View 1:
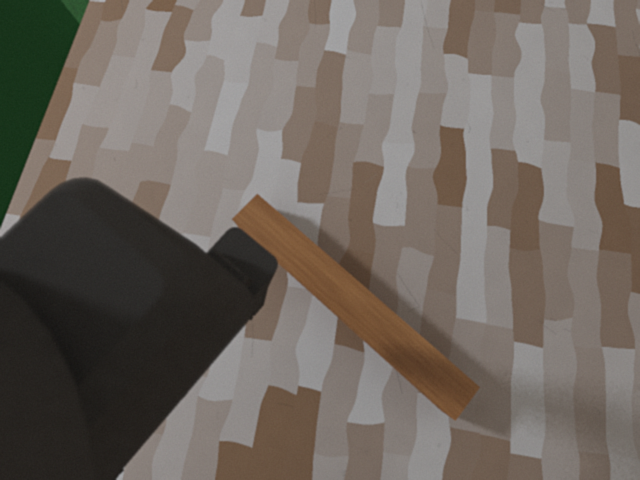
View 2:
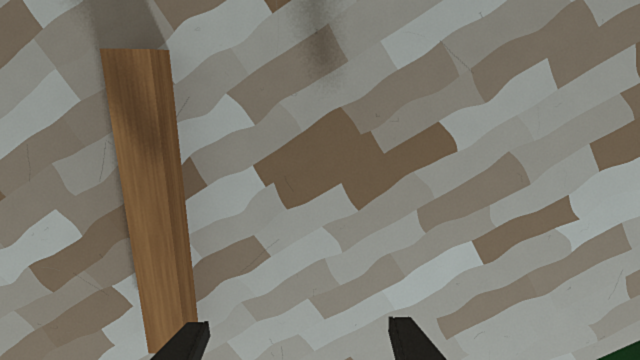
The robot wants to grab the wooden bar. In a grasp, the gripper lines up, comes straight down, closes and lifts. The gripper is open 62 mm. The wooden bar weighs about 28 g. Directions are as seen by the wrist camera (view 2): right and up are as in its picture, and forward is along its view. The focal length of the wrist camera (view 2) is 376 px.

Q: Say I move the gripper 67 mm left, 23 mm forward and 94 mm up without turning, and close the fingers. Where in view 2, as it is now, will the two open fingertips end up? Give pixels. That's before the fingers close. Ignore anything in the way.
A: (63, 77) and (214, 72)

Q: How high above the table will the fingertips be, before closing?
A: 3 mm

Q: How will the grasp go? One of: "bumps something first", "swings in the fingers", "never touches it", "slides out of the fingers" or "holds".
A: holds

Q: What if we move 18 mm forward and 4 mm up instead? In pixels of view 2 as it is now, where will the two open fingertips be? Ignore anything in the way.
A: (223, 299) and (379, 295)

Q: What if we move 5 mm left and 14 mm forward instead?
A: (207, 313) and (368, 309)

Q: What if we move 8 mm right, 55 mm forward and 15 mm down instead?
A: (259, 315) and (385, 312)
